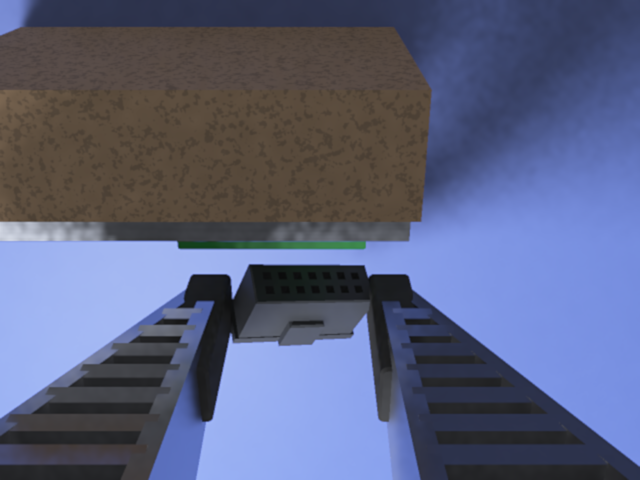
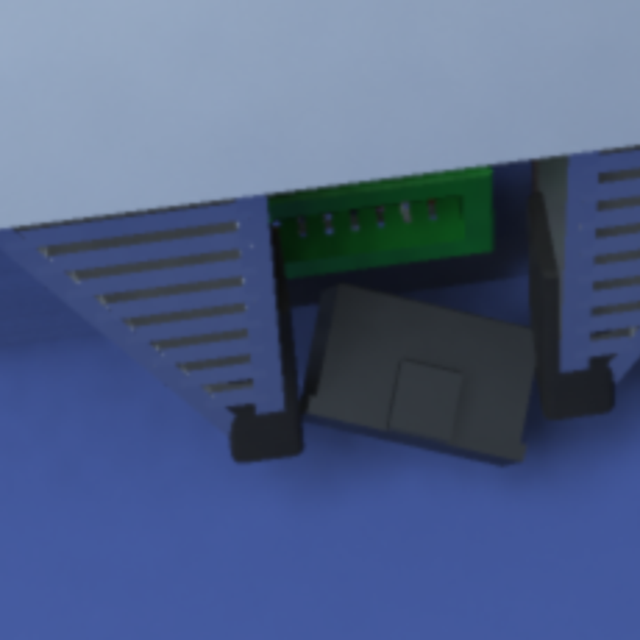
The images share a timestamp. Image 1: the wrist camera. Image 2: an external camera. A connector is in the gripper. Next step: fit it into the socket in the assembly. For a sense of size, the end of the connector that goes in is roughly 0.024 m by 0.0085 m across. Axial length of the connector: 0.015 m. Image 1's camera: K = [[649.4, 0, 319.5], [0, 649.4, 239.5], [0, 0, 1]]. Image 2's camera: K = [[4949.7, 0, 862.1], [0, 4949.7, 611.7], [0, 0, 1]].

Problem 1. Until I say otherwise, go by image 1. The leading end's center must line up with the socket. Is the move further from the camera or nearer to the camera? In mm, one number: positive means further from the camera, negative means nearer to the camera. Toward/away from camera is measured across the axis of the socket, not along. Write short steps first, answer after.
Image 1: leading end at [313, 282], socket at [274, 229]
Image 2: leading end at [432, 309], socket at [356, 231]
Let g be the gap along the axis, d the offset away from image 1's camera, and s the offset to the right in image 1
s ≈ 7.0 mm
In image 1 it looks 10.3 mm out along the axis: 0.9 g - 0.44 d + 0.01 s = 10.3
In image 2 it looks 10.0 mm out along the axis: 0.83 g + 0.56 d + 0.05 s = 10.0
Solving: g = 11.5 mm, d = 0.2 mm
Answer: -0.2
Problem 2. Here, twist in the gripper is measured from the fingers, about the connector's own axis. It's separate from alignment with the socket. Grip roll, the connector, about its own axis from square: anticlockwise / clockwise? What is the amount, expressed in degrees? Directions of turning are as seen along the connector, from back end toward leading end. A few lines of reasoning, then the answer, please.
Across its leading end, its midline runs from [252, 282] to [370, 282]
Square in the fingers, that would run from [252, 270] to [372, 293]
So it's rolled about 13° clockwise
Answer: Clockwise, 13 degrees
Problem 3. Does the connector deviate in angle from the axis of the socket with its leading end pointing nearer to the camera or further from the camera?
Nearer
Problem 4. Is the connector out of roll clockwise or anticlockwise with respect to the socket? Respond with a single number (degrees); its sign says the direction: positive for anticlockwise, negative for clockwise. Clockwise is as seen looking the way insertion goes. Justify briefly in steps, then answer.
Across its leading end, its midline runs from [252, 282] to [370, 282]
Matched to the socket, that would run from [252, 266] to [372, 297]
So it's rolled about 17° clockwise
Answer: -17
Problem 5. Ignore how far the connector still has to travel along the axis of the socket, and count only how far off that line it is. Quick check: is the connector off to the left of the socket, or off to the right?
It's off to the right.
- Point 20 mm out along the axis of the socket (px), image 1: [278, 321]
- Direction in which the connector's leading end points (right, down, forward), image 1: [0.33, -0.57, -0.75]
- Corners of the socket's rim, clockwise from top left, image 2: [246, 222], [463, 194], [464, 239], [251, 268]
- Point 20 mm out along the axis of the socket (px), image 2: [381, 377]
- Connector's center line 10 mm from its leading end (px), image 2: [415, 394]
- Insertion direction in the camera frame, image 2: [-0.19, -0.86, 0.48]
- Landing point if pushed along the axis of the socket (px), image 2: [417, 226]
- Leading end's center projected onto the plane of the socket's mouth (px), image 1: [313, 227]
